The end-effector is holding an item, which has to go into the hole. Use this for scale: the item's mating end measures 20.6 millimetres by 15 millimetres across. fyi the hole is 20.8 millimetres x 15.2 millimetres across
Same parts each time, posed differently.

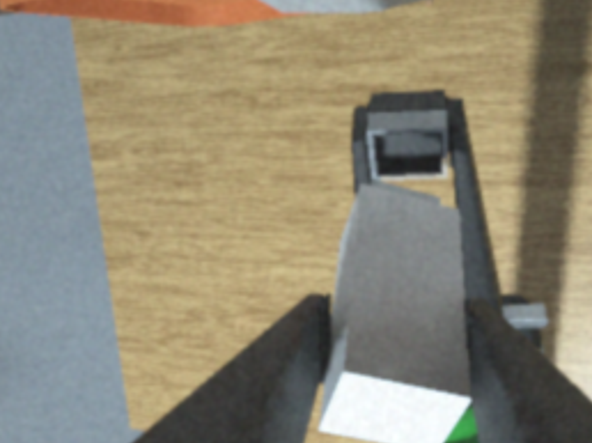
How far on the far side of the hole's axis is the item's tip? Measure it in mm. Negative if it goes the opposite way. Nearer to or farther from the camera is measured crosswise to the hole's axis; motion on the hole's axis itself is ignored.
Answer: -1.4
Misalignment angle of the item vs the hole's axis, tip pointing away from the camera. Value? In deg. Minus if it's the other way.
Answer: 0
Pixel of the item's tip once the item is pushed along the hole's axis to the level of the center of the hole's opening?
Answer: (400, 151)
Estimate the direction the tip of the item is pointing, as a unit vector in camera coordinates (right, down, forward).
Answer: [0.02, -0.73, 0.69]

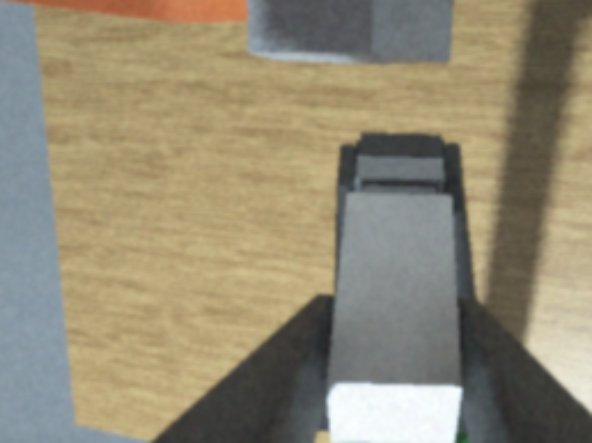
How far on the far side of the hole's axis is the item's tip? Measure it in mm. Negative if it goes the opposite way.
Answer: 0.0
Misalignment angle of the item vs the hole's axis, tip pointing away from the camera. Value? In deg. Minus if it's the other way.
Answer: 0
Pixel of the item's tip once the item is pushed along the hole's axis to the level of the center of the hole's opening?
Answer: (399, 205)
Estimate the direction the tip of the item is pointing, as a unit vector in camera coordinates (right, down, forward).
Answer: [0.02, -0.73, 0.68]

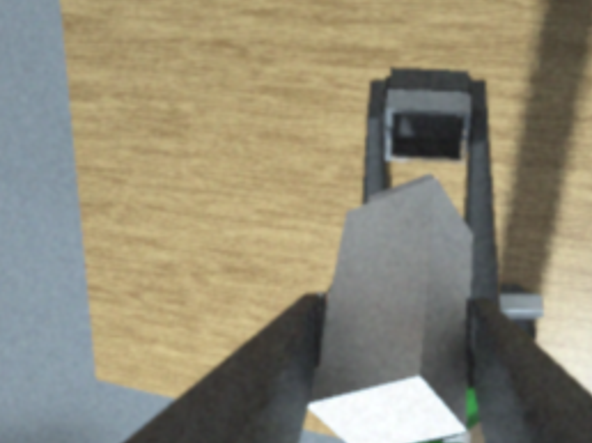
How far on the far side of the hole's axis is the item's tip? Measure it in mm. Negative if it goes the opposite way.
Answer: 5.8
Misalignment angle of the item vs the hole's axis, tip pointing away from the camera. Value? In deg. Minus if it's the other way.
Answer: 0
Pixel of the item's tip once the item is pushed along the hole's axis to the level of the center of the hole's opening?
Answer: (414, 152)
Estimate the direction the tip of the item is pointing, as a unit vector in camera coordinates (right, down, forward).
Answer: [0.09, -0.75, 0.65]

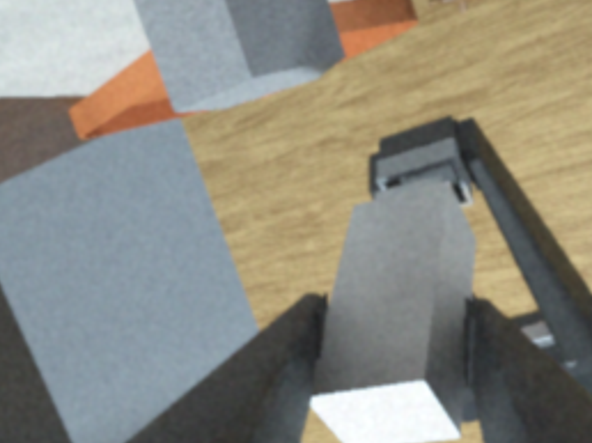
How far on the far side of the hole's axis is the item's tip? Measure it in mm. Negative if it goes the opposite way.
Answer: -6.2
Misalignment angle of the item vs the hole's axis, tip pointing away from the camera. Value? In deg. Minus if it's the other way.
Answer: -3
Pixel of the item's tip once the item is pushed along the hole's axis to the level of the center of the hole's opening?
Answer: (419, 176)
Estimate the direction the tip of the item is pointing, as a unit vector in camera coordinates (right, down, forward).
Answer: [0.13, -0.75, 0.65]

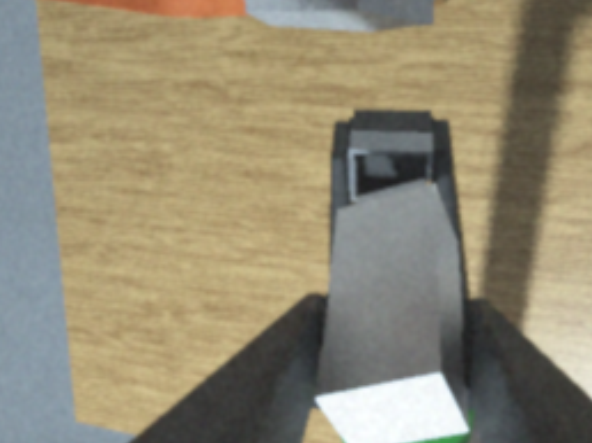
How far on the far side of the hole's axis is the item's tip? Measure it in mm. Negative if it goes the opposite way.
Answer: 0.0
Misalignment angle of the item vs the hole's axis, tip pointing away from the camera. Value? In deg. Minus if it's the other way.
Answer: 0
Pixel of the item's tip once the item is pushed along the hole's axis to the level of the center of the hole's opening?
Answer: (400, 177)
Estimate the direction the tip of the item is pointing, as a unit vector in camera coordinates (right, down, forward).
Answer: [0.02, -0.73, 0.69]

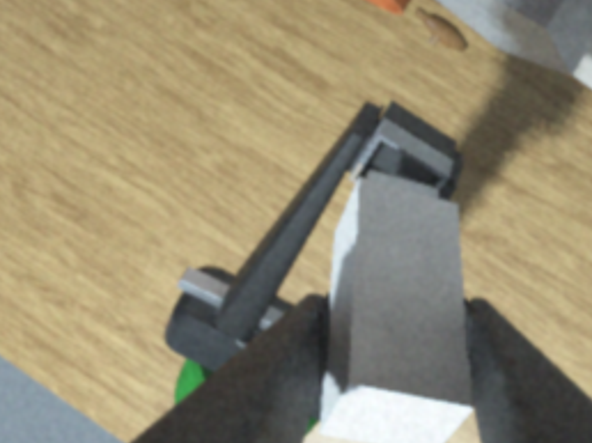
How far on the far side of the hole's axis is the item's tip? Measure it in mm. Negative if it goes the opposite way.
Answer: -2.8
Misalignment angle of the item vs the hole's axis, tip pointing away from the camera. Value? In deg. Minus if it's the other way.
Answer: -7
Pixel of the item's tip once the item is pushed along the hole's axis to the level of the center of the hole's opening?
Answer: (402, 171)
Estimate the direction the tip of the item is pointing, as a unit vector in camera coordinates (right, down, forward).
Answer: [0.00, -0.78, 0.62]

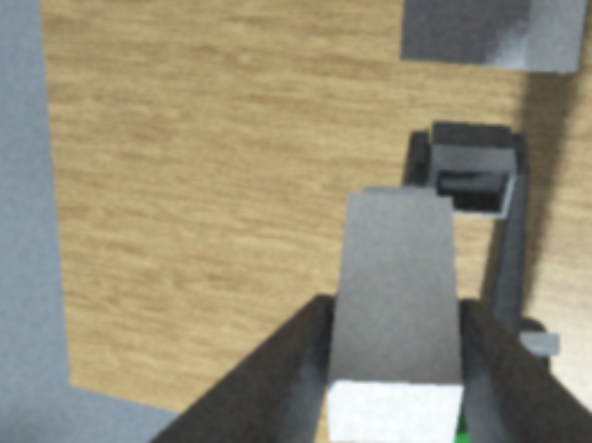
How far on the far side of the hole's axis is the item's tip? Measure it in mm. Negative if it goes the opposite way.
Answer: -4.6
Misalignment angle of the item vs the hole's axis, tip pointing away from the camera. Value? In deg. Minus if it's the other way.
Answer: 3
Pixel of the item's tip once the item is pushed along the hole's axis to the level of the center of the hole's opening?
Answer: (399, 183)
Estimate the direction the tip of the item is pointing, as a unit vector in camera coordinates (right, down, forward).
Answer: [0.02, -0.73, 0.69]

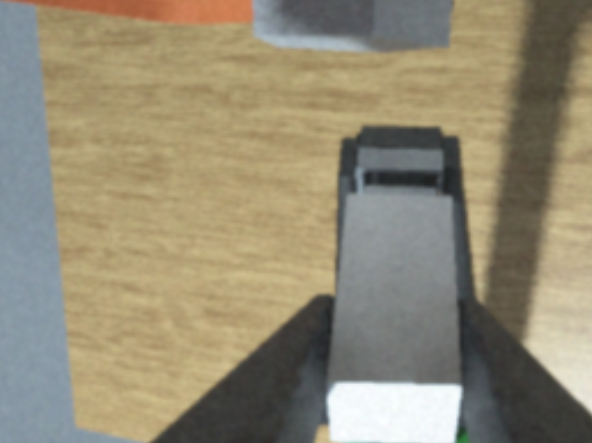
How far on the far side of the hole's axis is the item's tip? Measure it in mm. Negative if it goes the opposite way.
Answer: 0.0
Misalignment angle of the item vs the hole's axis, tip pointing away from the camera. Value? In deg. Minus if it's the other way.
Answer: 0
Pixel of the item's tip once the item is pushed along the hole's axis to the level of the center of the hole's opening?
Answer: (399, 195)
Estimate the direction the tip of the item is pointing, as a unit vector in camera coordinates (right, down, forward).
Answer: [0.02, -0.73, 0.69]
